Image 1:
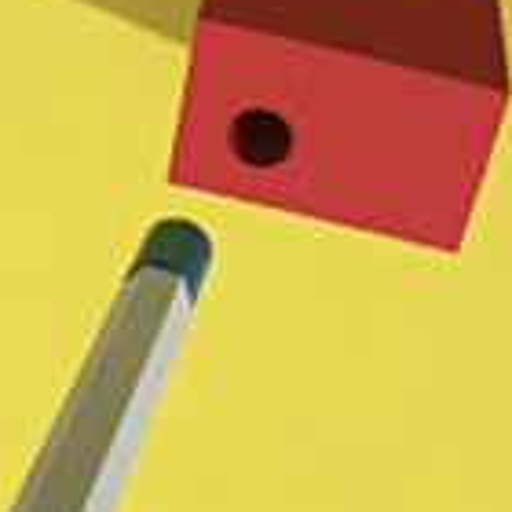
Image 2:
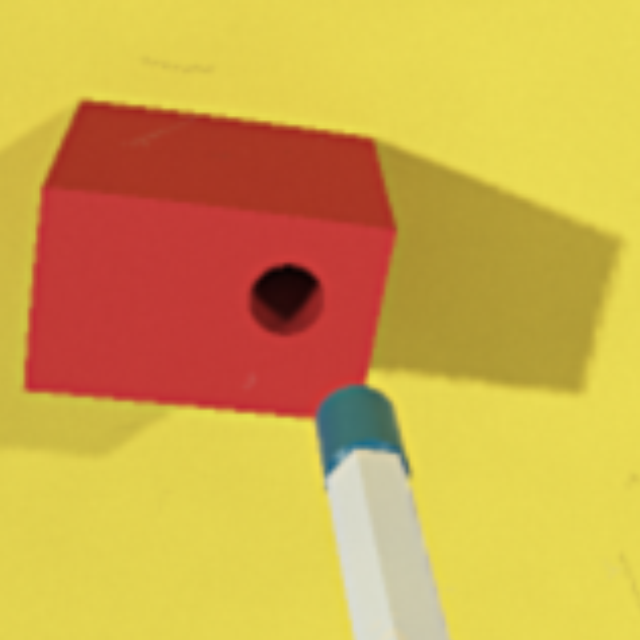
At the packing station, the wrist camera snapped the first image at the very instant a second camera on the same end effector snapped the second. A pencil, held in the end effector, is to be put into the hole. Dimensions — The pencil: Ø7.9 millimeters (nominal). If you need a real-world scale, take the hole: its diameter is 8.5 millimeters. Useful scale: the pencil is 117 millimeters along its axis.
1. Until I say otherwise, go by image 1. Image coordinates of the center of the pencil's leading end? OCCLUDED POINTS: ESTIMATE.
(179, 245)
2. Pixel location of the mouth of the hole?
(260, 138)
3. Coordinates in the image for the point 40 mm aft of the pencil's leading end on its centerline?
(82, 464)
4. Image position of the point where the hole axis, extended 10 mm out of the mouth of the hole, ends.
(251, 179)
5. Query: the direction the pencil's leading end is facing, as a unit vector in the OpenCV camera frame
[0.33, -0.51, 0.79]
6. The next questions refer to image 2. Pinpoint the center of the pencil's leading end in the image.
(354, 415)
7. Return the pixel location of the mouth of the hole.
(286, 300)
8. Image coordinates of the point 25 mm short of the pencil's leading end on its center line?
(388, 574)
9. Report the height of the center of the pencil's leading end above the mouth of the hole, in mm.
27 mm
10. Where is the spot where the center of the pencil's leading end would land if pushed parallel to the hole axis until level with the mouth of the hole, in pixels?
(339, 307)
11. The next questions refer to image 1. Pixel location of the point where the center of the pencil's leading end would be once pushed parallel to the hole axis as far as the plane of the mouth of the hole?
(214, 126)
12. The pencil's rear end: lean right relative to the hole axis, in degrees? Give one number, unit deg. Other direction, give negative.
-3
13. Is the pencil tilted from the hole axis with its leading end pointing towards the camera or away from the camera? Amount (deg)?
away, 5°
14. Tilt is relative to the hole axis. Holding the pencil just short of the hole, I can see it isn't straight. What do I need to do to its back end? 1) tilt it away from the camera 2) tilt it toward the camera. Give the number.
1
